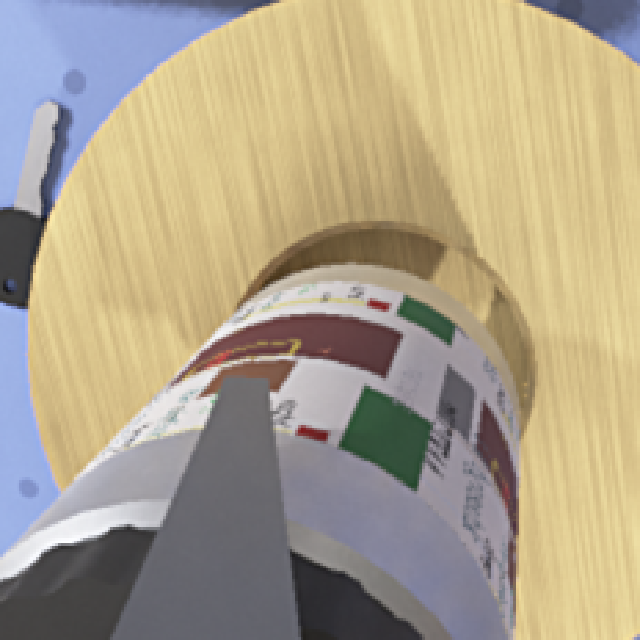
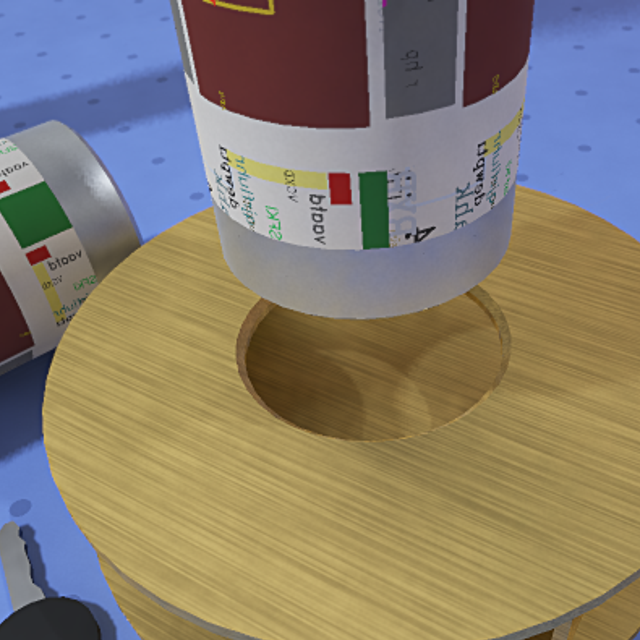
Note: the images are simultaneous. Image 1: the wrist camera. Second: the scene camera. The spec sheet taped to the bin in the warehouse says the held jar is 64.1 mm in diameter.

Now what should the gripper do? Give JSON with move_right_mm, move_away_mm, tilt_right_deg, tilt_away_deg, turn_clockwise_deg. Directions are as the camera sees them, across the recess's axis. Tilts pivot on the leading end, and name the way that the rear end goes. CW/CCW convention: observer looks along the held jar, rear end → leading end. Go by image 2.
{"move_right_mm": 0.3, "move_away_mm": 0.2, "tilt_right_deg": 0, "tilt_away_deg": 0, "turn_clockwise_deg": 0}
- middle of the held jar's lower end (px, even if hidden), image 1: (354, 424)
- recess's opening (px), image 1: (375, 379)
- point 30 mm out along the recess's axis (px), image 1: (357, 421)
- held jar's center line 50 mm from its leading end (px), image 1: (312, 522)
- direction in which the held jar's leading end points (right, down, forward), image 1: [0.23, -0.38, 0.90]
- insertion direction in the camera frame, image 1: [0.23, -0.38, 0.90]
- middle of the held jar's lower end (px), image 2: (365, 232)
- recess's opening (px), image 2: (372, 337)
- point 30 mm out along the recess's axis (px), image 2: (367, 238)
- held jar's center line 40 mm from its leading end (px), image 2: (356, 54)
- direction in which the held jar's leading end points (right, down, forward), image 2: [0.04, 0.71, 0.71]
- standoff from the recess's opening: 31.9 mm
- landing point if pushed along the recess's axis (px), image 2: (371, 338)
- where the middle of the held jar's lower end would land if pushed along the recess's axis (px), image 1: (373, 378)
